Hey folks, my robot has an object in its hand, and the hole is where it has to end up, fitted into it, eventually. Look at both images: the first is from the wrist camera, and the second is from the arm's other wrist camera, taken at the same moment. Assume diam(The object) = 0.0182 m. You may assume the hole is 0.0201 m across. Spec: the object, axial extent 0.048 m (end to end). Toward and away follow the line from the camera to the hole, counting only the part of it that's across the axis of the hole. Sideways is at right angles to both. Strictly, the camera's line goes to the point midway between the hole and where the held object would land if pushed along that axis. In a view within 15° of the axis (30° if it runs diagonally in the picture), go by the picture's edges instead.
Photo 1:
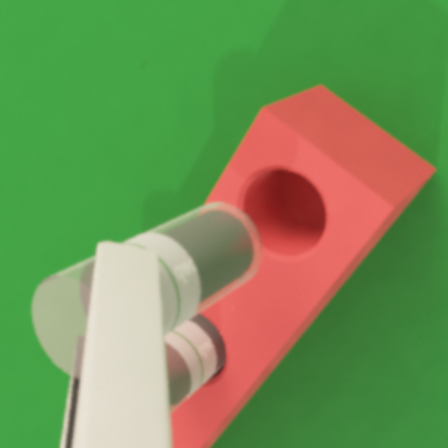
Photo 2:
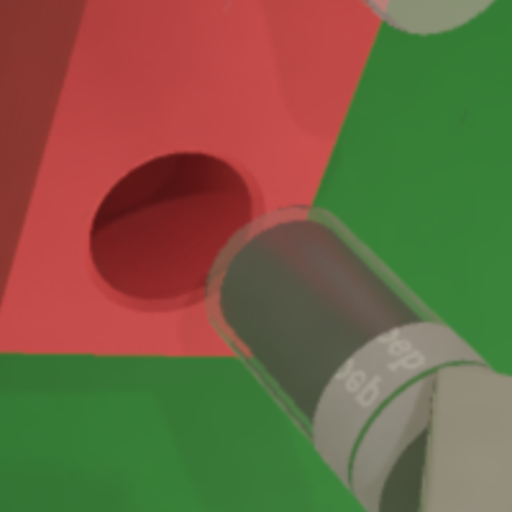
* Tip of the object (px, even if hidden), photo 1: (225, 243)
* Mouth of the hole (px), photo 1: (281, 214)
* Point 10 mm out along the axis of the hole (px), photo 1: (261, 228)
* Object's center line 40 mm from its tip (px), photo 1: (104, 310)
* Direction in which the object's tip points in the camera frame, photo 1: [0.59, -0.30, 0.75]
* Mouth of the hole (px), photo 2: (177, 233)
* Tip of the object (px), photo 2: (275, 272)
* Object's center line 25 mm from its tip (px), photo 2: (398, 404)
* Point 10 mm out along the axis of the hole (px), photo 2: (213, 278)
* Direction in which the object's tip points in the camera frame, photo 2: [-0.60, -0.57, 0.56]
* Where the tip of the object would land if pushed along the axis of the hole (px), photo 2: (214, 200)
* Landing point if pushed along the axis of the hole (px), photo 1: (259, 221)

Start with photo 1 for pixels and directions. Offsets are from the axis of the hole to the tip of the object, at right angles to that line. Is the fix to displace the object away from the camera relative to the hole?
No

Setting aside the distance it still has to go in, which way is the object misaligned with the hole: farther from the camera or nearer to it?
Farther

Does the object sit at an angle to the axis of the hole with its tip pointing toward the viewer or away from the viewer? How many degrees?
Toward, 1 degree
